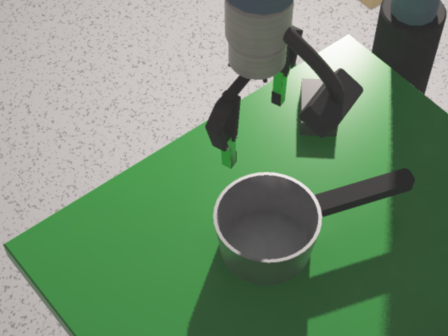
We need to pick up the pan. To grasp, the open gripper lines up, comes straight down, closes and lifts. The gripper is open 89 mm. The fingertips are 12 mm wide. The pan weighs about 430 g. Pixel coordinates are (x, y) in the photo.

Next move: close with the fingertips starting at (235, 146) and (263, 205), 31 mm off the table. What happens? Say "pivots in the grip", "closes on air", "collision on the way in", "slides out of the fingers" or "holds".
holds
